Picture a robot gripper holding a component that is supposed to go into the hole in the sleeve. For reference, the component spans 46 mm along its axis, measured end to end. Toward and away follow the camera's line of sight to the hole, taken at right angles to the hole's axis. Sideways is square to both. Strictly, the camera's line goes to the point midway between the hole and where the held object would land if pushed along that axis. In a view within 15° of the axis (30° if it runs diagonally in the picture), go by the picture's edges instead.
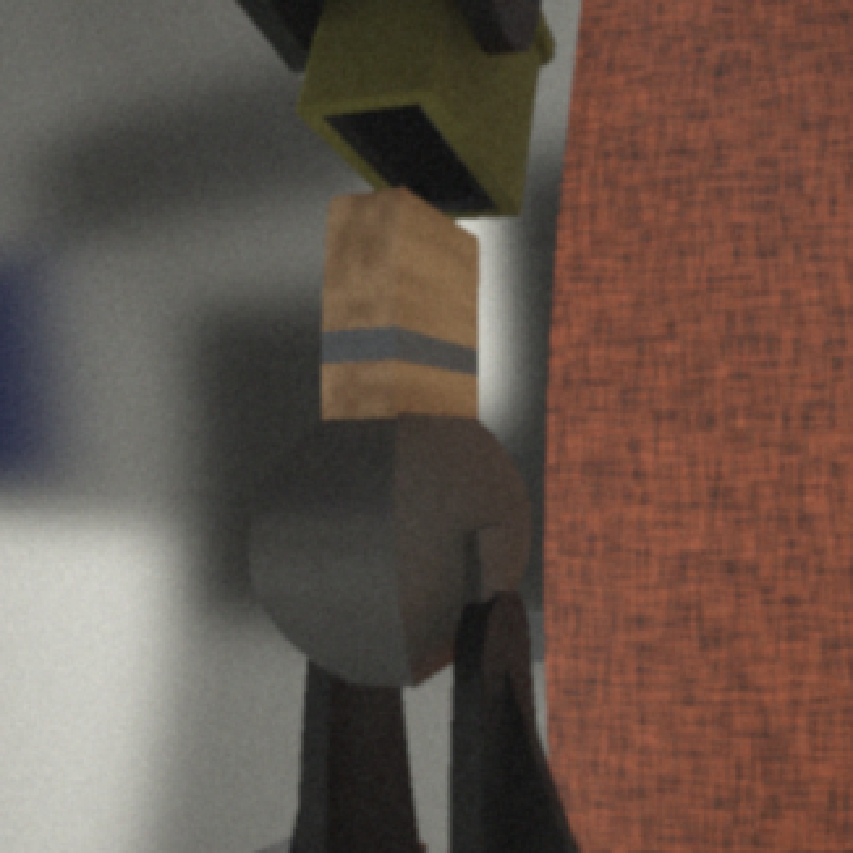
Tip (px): (411, 217)
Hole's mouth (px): (418, 166)
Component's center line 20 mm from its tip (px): (407, 408)
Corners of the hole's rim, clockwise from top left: (334, 120), (413, 109), (489, 207), (422, 211)
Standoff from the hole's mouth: 3.8 mm
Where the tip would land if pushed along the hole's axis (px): (416, 185)

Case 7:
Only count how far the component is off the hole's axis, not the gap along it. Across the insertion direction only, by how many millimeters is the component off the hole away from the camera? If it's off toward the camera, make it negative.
+4.6 mm

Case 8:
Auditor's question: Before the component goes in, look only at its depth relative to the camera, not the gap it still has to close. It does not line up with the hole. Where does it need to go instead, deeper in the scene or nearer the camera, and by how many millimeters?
Nearer the camera, 4.6 mm

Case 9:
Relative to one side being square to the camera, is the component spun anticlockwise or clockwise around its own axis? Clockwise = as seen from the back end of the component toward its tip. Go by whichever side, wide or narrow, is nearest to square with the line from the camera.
Anticlockwise

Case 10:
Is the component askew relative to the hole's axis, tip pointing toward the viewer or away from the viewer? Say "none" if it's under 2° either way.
Toward

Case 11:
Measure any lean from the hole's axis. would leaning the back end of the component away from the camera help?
no

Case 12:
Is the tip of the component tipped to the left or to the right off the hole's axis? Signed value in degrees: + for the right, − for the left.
-5

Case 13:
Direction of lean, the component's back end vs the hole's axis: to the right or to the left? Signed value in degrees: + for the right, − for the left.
5

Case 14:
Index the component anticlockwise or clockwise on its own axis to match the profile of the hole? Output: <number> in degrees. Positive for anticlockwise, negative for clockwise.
0
